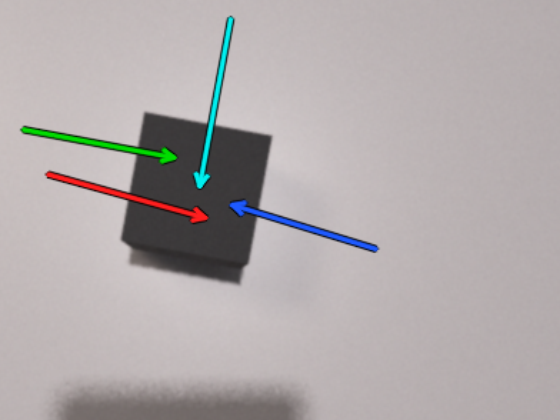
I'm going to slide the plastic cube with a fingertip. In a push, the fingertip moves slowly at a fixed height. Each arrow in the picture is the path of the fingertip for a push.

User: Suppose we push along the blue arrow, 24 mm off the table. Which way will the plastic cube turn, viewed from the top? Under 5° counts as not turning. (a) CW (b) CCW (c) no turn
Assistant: c
